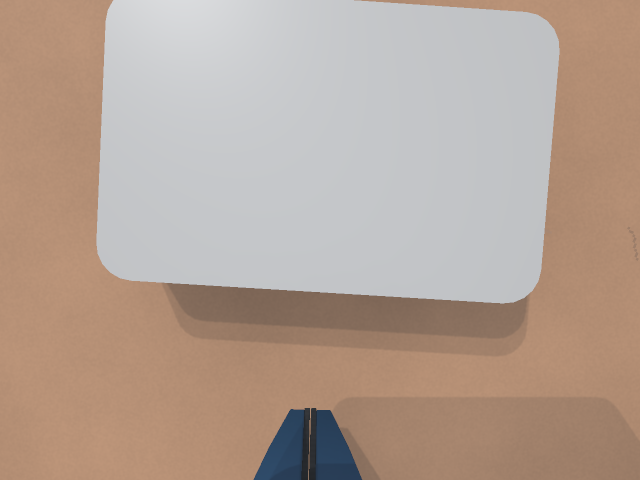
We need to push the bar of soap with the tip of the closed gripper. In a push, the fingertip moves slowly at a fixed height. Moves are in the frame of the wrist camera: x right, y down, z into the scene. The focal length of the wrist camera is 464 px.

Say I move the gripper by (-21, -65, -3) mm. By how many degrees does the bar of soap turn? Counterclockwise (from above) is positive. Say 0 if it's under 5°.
-38
